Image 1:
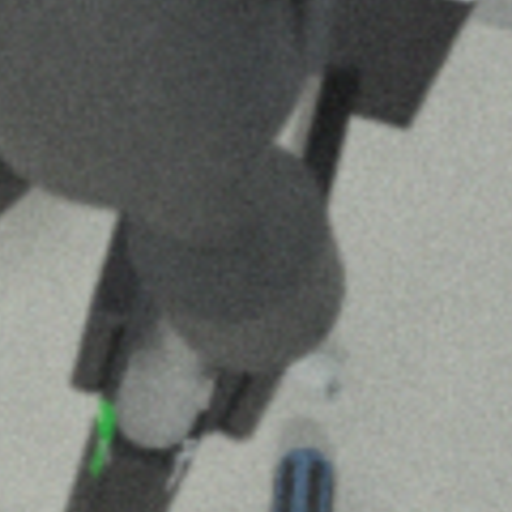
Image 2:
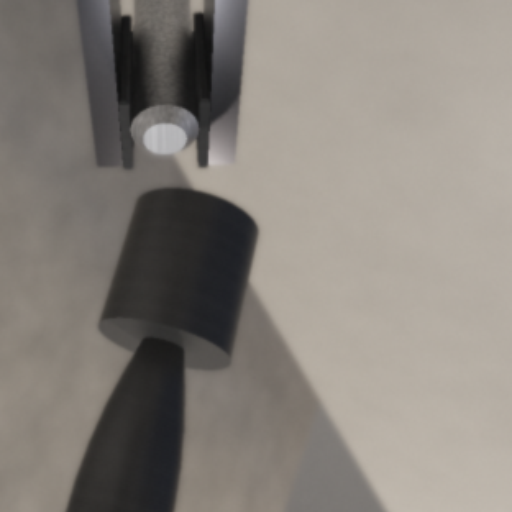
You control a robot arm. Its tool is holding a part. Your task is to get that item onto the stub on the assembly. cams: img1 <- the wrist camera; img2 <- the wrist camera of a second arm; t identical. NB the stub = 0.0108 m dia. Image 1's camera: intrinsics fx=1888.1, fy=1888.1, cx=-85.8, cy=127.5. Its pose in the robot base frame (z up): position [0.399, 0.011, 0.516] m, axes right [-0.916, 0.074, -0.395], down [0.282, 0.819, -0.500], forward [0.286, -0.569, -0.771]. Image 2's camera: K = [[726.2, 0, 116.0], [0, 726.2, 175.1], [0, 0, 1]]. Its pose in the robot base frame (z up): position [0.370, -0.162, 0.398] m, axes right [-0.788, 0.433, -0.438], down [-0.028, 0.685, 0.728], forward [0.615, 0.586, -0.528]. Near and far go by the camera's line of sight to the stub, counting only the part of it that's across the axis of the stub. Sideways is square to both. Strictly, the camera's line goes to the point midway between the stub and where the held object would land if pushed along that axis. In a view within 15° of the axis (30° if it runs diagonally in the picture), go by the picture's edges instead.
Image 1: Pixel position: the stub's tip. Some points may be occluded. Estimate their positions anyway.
(209, 263)

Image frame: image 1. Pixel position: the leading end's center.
(253, 284)

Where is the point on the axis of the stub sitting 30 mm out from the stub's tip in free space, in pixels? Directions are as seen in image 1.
(259, 132)

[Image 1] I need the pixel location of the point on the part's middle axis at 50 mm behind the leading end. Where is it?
(171, 115)

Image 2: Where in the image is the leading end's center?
(196, 218)

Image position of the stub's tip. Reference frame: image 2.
(164, 139)

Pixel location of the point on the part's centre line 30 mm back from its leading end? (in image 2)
(145, 415)

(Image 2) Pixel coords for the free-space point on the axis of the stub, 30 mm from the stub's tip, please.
(168, 302)

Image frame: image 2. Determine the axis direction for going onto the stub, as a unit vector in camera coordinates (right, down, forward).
[0.03, -0.73, 0.68]

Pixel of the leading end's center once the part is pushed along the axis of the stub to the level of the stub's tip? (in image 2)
(193, 167)

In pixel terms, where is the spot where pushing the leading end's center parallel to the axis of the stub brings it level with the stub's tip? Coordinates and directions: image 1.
(235, 325)

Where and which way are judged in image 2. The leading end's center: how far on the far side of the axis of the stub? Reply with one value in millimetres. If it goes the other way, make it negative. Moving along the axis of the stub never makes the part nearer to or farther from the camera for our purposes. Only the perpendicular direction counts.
6.6

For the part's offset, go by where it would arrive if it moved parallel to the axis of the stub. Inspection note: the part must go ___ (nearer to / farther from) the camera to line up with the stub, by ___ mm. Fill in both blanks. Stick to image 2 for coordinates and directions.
Nearer to, 6.6 mm

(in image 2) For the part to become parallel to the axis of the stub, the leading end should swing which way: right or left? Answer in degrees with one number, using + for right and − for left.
-16

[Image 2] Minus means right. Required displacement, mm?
4.4 mm

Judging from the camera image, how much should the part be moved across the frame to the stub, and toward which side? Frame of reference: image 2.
4.4 mm toward the left

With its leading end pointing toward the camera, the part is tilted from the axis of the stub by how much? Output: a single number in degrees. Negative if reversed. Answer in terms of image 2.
13

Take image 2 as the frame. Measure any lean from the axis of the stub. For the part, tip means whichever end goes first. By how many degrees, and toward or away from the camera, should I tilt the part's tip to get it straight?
13 degrees, away from the camera.

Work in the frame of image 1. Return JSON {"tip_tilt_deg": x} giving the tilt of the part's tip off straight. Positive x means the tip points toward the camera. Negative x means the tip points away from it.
{"tip_tilt_deg": -15}

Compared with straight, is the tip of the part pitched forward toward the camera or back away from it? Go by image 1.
The tip is pitched back away from the camera.
